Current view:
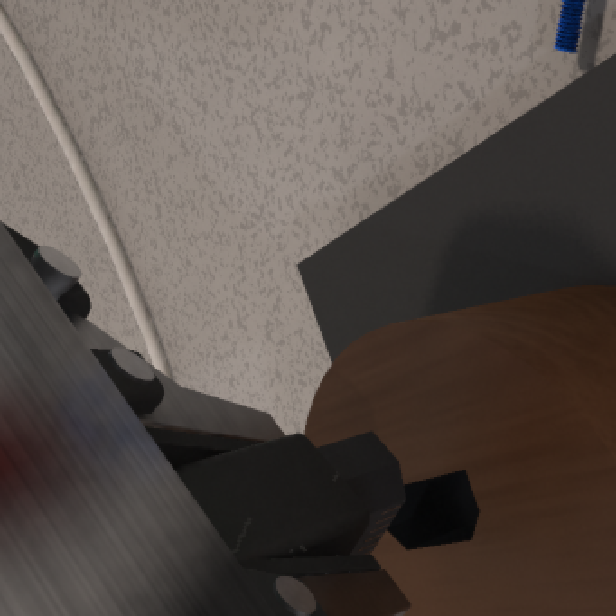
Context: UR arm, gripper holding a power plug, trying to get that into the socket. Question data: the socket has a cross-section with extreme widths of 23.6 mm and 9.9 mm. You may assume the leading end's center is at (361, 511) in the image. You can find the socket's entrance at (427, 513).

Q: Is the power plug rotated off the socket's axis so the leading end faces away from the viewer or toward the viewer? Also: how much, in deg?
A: 9° away

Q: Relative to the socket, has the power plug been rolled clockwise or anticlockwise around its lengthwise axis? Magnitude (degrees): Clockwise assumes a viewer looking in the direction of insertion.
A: 31° anticlockwise

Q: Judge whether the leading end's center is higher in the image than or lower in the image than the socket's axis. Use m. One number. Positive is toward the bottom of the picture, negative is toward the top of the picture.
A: -0.0036

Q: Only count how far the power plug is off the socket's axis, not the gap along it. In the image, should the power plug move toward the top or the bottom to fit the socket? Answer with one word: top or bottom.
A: bottom

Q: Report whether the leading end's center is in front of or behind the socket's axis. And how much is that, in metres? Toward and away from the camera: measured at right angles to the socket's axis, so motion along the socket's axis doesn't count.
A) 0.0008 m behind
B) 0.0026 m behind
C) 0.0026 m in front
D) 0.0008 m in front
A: C

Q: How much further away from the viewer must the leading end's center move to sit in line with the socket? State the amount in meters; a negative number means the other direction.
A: +0.0026
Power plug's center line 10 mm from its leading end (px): (304, 534)
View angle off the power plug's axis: 50°
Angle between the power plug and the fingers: 23°
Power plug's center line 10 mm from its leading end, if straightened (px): (297, 536)
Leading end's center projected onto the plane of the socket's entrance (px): (427, 486)
